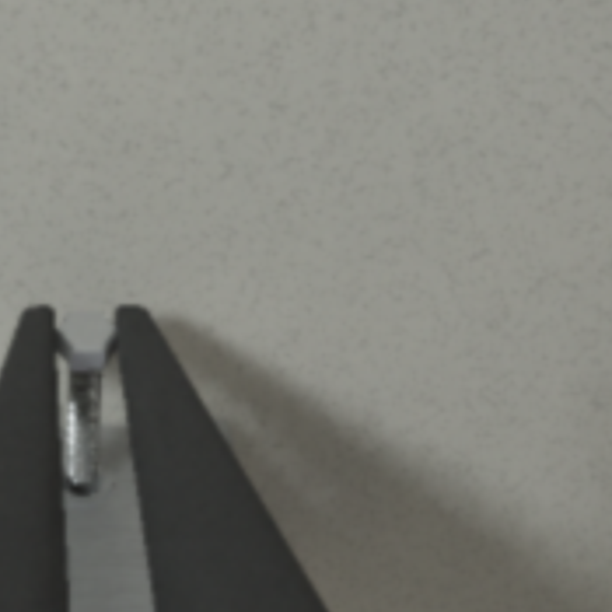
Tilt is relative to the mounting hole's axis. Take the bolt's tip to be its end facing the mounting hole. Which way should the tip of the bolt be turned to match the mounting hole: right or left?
Right

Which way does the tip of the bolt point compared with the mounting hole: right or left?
Left
